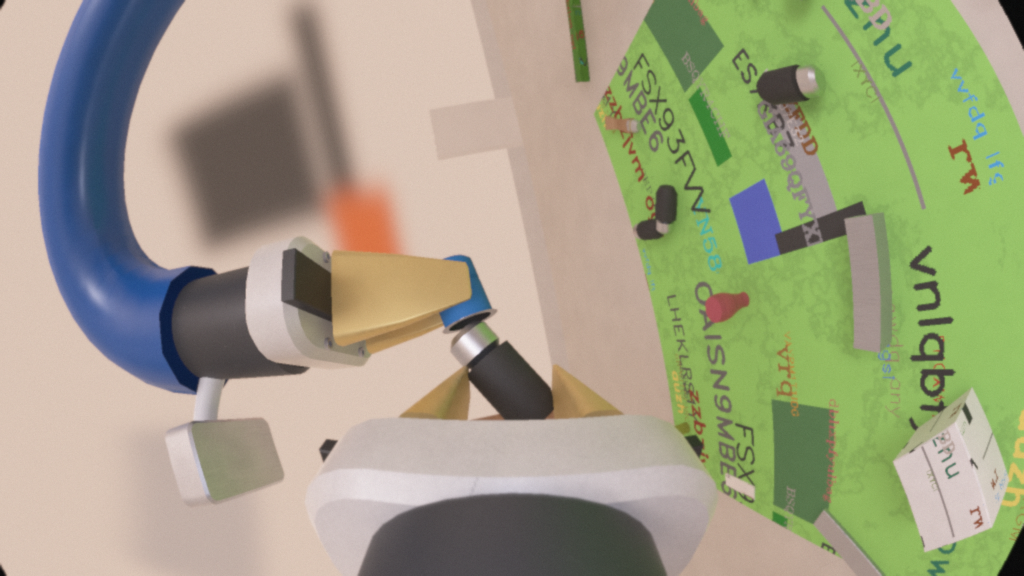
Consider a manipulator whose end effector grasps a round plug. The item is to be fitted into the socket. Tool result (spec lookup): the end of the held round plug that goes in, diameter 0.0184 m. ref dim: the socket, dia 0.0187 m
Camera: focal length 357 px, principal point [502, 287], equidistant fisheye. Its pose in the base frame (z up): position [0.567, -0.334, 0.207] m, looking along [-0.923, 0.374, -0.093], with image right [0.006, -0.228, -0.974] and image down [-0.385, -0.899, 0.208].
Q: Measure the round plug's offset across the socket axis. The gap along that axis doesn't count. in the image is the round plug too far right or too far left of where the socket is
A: too far left
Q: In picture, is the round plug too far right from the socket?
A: No
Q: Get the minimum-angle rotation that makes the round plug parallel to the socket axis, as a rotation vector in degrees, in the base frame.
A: [-19, 2, -1]
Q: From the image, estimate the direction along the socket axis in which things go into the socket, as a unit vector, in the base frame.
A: [0.11, 0.98, 0.17]
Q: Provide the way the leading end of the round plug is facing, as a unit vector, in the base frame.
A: [0.08, 0.87, 0.48]
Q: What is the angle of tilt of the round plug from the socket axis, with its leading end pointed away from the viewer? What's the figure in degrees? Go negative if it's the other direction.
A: +1
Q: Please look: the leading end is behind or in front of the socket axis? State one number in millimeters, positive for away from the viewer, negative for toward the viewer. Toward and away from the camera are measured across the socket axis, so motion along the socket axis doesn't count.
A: -4.7
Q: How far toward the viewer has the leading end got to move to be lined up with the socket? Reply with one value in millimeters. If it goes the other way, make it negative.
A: -4.7
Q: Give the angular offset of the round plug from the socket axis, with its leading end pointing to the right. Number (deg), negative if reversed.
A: -19
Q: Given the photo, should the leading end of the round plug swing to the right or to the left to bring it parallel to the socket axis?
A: right
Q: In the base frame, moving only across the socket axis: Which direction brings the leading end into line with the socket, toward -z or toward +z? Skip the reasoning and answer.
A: -z
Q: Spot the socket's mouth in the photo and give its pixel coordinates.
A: [470, 321]
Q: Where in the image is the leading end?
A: [463, 332]
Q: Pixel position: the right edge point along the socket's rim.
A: [491, 313]
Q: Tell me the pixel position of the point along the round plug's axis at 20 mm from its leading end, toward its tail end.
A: [497, 370]
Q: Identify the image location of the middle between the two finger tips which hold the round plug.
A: [510, 381]
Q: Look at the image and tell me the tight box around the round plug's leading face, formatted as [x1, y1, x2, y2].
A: [451, 321, 475, 343]
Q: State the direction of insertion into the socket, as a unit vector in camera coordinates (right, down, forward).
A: [-0.39, -0.89, 0.25]
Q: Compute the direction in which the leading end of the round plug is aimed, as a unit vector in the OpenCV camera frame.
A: [-0.67, -0.72, 0.21]
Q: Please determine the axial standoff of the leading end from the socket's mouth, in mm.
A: 3.9
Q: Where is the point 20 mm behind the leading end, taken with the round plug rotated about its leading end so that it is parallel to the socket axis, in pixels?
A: [482, 379]
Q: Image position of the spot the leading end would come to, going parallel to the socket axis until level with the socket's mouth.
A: [459, 323]
